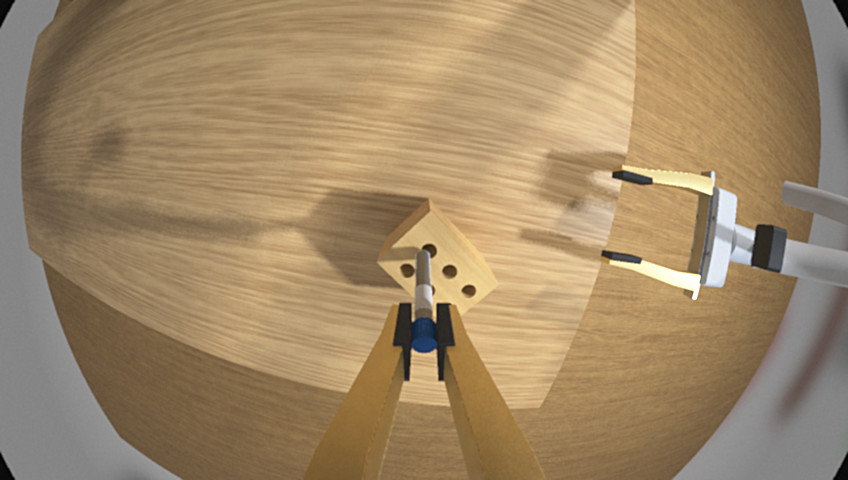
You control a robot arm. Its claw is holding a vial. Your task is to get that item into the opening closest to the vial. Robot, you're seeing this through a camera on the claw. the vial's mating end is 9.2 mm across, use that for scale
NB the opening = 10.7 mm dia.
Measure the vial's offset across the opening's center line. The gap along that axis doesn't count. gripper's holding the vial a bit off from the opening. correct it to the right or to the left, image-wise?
to the right
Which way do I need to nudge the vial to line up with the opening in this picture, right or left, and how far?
Right, 4 mm
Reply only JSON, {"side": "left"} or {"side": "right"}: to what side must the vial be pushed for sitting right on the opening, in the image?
{"side": "right"}
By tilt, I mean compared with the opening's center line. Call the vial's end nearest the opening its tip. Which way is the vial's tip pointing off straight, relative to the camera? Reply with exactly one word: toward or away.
toward
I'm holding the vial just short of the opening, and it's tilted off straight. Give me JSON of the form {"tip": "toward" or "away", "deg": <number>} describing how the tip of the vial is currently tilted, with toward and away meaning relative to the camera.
{"tip": "toward", "deg": 12}
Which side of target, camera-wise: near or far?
Far.
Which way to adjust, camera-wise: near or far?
Near.
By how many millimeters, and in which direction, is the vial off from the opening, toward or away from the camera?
1 mm away from the camera
